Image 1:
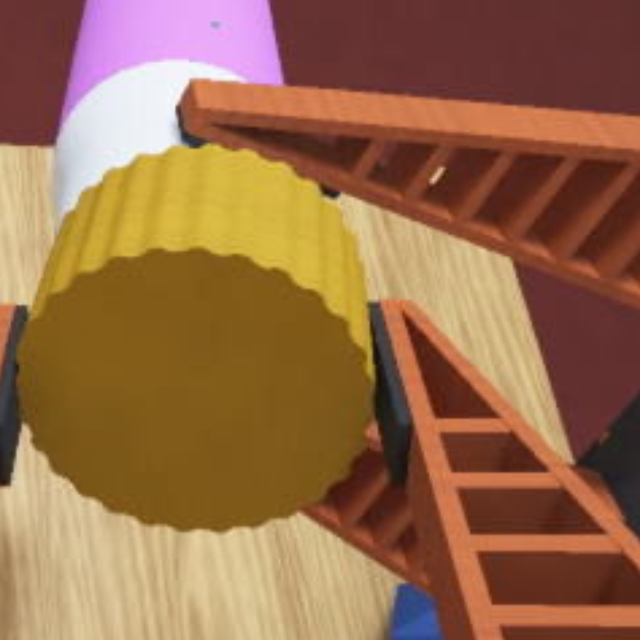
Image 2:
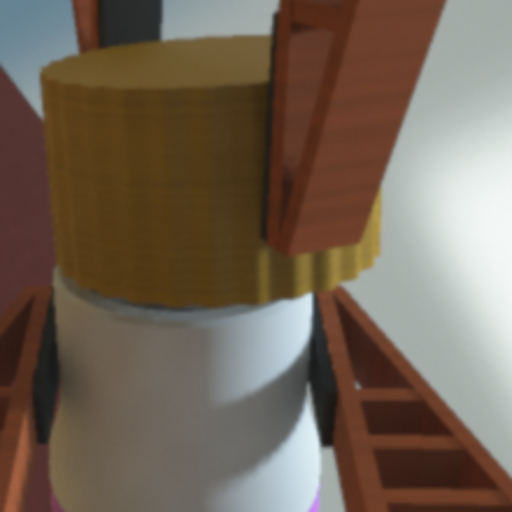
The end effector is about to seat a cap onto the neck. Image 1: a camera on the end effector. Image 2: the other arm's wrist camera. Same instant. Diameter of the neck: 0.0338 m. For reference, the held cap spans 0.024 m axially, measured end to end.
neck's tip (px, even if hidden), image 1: (172, 287)
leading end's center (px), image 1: (204, 284)
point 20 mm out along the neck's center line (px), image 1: (171, 379)
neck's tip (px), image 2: (181, 264)
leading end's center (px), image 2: (214, 247)
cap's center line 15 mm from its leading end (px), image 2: (210, 131)
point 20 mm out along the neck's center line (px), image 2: (180, 115)
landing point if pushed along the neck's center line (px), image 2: (214, 271)
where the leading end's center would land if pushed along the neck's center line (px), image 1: (204, 270)

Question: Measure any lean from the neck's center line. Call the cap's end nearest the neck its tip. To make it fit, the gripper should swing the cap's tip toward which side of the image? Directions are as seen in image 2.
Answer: Left

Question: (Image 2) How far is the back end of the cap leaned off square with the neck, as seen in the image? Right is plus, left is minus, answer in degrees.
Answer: -2°

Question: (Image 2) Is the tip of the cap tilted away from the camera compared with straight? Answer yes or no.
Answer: no

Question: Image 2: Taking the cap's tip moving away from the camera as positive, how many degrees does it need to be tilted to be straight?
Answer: 4°

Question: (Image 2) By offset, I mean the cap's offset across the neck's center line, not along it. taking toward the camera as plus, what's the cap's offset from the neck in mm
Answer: +2.5 mm

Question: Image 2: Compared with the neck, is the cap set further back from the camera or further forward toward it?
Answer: Further forward
